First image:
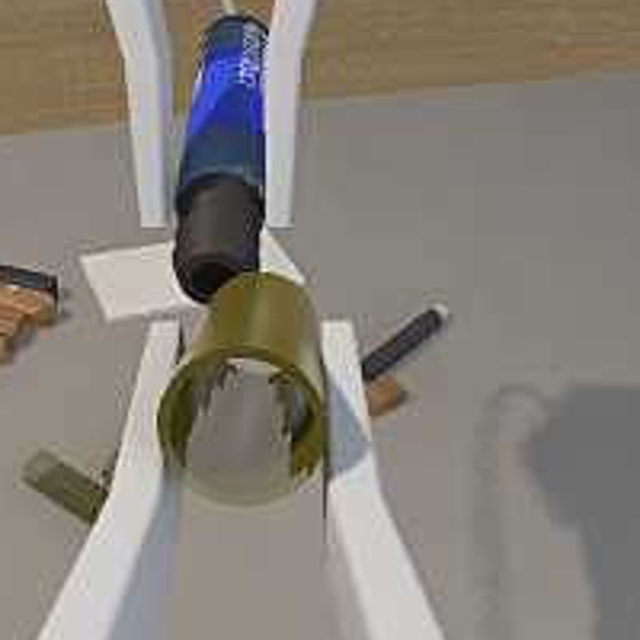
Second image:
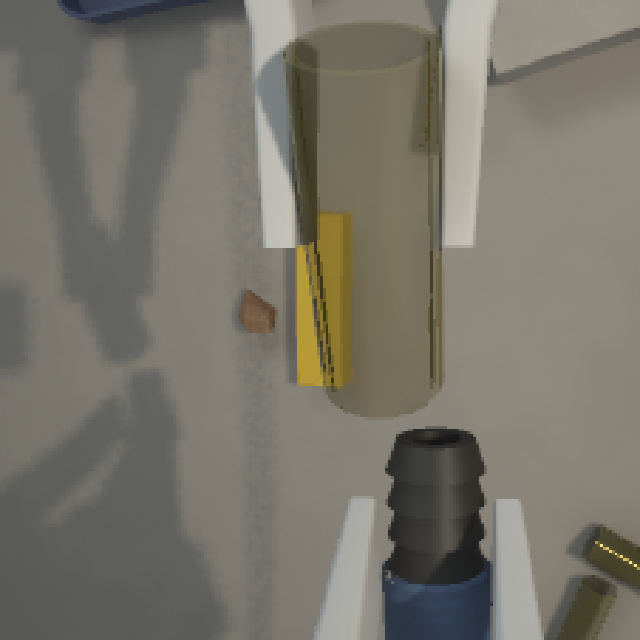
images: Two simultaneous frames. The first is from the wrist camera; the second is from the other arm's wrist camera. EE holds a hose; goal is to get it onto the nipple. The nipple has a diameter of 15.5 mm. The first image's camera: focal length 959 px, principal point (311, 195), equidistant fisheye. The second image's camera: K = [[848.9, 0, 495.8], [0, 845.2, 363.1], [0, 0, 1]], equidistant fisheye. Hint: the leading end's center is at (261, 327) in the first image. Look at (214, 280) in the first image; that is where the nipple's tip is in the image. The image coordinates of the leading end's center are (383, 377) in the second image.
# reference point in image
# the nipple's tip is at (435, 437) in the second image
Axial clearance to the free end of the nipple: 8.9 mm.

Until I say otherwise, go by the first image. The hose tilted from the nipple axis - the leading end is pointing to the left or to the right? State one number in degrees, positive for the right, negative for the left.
3
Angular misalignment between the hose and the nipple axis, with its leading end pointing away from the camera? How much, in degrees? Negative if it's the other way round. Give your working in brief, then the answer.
If it were straight, the hose would be seen about 43° from end-on
It's seen about 12° from end-on
Its tail end leans 43 - 12 = 31° nearer to the camera, so its leading end points further from the camera
Answer: 31
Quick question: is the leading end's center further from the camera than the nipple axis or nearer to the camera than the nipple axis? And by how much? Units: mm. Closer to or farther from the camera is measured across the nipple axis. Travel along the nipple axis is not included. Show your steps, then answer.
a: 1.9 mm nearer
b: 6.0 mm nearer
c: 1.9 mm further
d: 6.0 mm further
The first image: leading end at (261, 327), nipple at (214, 280)
The second image: leading end at (383, 377), nipple at (435, 437)
Let g be the gap along the axis, d the offset away from the first image's camera, and s the offset to the right in the first image
s ≈ 8.2 mm
In the first image it looks 6.9 mm out along the axis: 0.65 g + 0.76 d - 0.03 s = 6.9
In the second image it looks 9.3 mm out along the axis: 0.96 g + 0.28 d + 0.04 s = 9.3
Solving: g = 8.8 mm, d = 1.9 mm
Answer: c
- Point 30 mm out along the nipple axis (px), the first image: (202, 414)
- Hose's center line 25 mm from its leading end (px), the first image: (253, 365)
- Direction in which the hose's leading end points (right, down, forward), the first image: [-0.01, -0.07, 1.00]
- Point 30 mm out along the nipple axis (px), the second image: (435, 239)
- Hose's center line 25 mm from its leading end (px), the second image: (373, 240)
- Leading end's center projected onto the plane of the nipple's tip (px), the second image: (384, 432)
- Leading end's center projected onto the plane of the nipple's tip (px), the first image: (262, 291)
